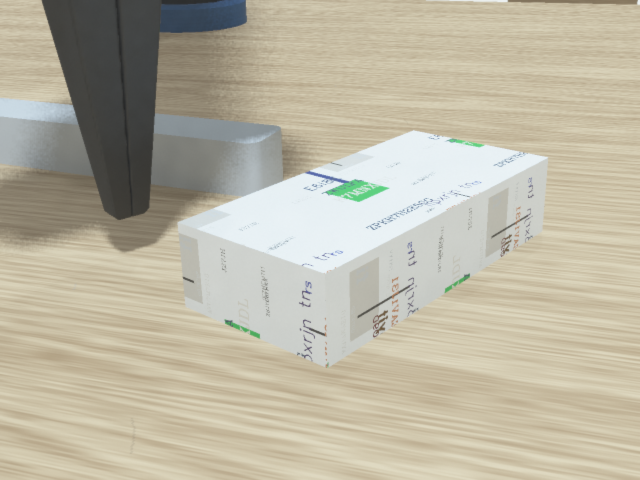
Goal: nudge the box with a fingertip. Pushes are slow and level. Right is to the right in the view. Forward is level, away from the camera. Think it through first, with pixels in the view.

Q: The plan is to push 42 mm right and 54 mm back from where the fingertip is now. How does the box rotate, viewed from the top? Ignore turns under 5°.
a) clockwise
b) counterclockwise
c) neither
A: Center of mass: (378, 227)
Path: (127, 213) to (246, 285)
Looking along the push, its line passes 54 mm right of the center of mass.
Pushing on the right turns it counterclockwise.
Answer: b
